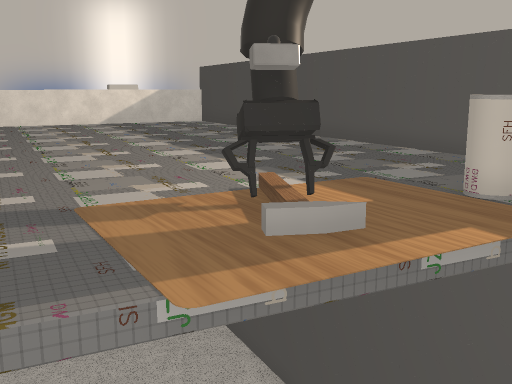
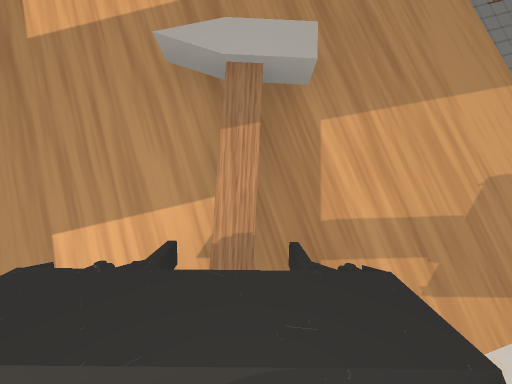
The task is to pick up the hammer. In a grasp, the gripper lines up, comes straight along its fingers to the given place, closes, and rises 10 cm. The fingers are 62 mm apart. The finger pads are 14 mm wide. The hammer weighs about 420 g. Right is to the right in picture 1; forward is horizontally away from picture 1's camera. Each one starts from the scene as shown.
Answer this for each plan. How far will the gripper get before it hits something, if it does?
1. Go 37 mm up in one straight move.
All the way
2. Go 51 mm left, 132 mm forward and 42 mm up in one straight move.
All the way
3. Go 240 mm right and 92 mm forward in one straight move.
About 21 mm
